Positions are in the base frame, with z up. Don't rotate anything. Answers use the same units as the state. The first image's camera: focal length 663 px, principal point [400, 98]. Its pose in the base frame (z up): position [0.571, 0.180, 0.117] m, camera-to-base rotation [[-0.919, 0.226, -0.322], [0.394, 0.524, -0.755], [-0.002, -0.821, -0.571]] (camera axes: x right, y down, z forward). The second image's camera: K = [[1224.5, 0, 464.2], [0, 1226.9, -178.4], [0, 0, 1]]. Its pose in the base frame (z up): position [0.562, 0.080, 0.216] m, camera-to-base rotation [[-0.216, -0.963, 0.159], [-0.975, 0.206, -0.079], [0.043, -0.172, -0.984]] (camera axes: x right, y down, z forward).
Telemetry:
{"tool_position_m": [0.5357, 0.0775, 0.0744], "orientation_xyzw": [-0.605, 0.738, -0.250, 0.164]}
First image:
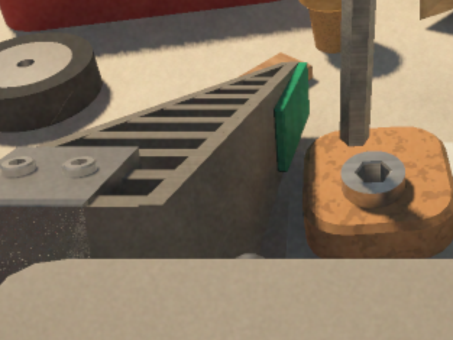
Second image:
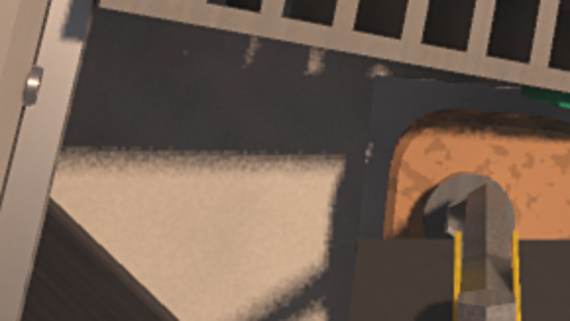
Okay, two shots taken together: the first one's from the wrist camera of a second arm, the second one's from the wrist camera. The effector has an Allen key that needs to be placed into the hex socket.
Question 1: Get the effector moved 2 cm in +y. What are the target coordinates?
[0.5357, 0.0975, 0.0744]
